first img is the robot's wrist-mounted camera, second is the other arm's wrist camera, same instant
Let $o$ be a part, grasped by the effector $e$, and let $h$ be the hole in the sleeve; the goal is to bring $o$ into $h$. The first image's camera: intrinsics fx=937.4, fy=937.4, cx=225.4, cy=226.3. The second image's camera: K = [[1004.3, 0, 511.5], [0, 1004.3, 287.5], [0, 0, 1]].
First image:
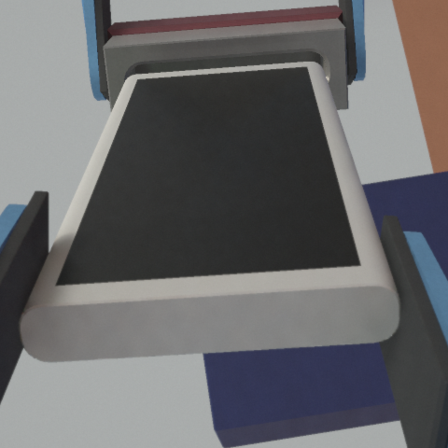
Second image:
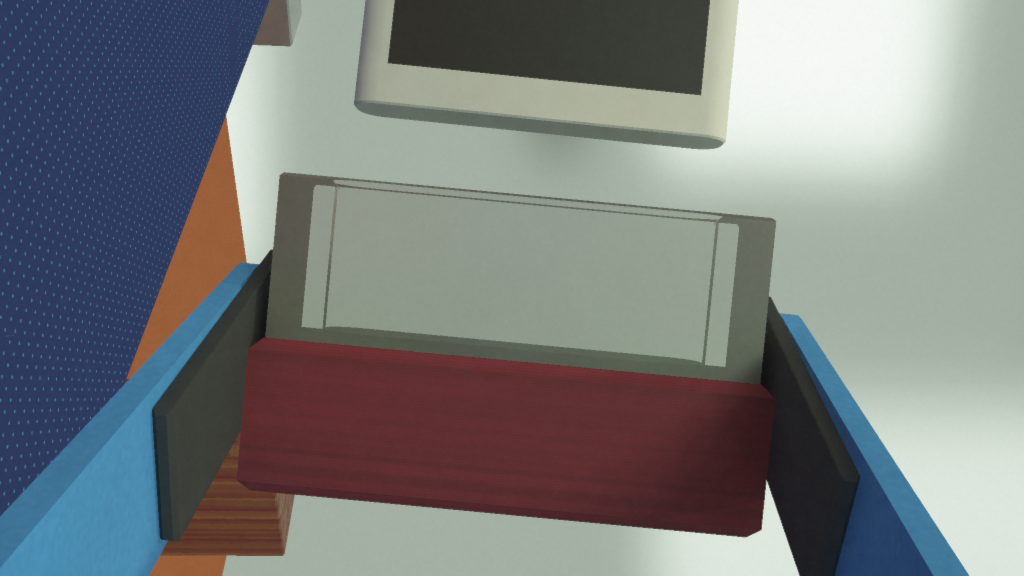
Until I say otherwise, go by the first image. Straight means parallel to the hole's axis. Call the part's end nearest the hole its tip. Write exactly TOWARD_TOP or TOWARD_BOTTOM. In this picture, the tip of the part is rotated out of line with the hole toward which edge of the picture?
TOWARD_TOP

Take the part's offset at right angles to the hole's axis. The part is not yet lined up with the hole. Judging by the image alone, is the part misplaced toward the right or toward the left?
Toward the left

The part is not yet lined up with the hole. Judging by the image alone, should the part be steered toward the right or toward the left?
Toward the right

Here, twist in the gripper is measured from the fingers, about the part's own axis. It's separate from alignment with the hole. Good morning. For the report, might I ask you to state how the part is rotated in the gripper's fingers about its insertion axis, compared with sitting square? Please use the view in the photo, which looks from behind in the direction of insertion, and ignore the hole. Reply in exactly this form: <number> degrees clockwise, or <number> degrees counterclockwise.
9 degrees counterclockwise

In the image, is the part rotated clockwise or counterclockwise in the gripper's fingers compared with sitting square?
counterclockwise

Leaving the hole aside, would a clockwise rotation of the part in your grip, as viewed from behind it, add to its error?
No
